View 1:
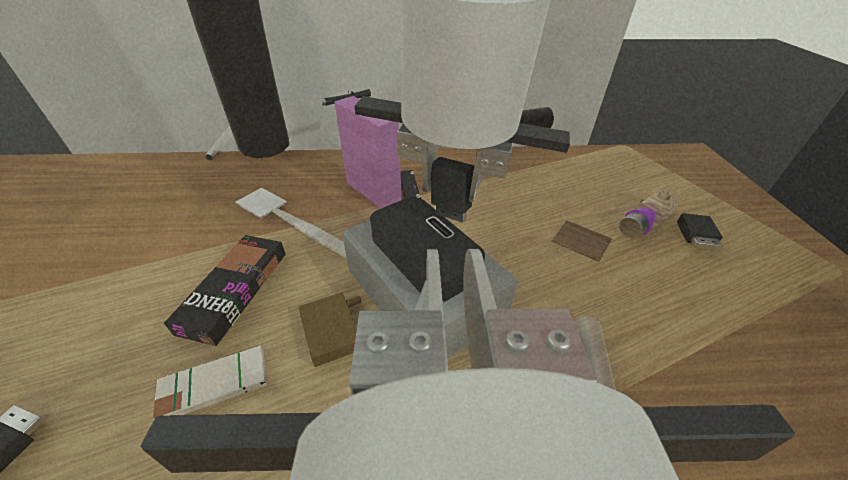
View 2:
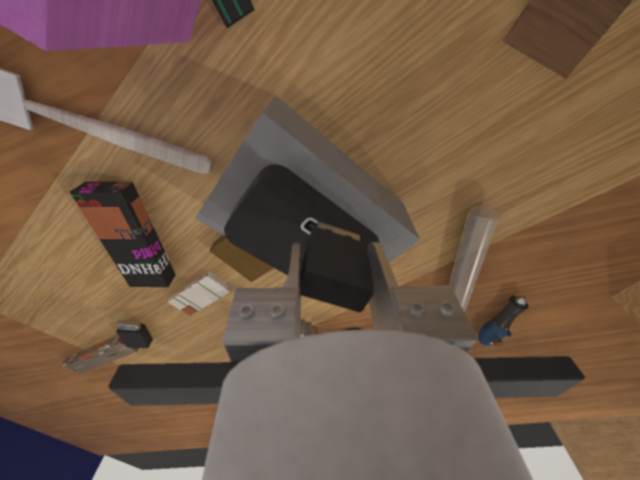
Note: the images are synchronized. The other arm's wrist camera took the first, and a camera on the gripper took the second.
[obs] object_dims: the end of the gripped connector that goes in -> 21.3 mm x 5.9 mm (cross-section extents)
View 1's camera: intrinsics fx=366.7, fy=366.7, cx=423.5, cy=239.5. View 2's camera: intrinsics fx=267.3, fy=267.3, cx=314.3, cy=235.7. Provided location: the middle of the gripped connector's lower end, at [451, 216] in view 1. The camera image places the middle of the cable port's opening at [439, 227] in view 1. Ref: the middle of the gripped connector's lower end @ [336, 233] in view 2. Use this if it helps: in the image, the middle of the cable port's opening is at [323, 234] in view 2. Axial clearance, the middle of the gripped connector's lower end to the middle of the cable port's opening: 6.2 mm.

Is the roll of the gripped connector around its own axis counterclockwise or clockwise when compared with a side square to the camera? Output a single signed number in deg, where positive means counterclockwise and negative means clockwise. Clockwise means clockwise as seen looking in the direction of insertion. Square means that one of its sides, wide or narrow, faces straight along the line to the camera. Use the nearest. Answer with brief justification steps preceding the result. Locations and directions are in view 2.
Across its tip, its midline runs from [314, 226] to [358, 240]
Square to the camera, that would run from [313, 232] to [360, 234]
So it's rolled about 19° clockwise
=> -19
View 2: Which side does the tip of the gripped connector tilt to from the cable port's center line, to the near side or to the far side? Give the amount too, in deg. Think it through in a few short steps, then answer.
If it were straight, the gripped connector would be seen about 37° from end-on
It's seen about 33° from end-on
Its back end leans 37 - 33 = 4° to the near side, so its tip points to the far side
=> 4° to the far side
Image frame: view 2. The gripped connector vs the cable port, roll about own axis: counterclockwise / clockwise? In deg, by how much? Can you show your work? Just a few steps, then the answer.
Across its tip, its midline runs from [314, 226] to [358, 240]
Matched to the cable port, that would run from [319, 219] to [353, 246]
So it's rolled about 21° counterclockwise
=> 21° counterclockwise
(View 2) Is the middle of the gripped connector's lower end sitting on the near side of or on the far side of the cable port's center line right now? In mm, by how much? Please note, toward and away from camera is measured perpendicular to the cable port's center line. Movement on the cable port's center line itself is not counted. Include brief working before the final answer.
View 2: tip at [336, 233], cable port at [323, 234]
View 1: tip at [451, 216], cable port at [439, 227]
Let g be the gap along the axis, d the offset away from view 2's camera, and s the offset to the right in view 2
s ≈ 6.5 mm
In view 2 it looks -0.6 mm out along the axis: 0.6 g + 0.8 d - 0.03 s = -0.6
In view 1 it looks 7.4 mm out along the axis: 0.76 g - 0.64 d - 0.09 s = 7.4
Solving: g = 6.2 mm, d = -5.1 mm
=> 5.1 mm to the near side
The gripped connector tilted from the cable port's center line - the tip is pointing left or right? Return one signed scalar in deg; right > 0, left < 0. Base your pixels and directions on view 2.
3
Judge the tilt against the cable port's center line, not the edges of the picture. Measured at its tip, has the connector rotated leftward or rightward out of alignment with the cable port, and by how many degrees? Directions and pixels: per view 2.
Rightward, 3°
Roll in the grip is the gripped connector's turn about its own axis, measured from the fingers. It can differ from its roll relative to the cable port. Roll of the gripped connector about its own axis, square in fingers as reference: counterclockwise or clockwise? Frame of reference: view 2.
Clockwise
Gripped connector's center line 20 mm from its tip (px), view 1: [451, 190]
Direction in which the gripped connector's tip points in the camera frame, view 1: [0.03, 0.79, 0.62]
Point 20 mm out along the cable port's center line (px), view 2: [323, 262]
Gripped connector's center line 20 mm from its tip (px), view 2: [335, 260]
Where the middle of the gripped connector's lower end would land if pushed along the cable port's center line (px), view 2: [336, 225]
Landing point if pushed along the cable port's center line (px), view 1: [450, 223]
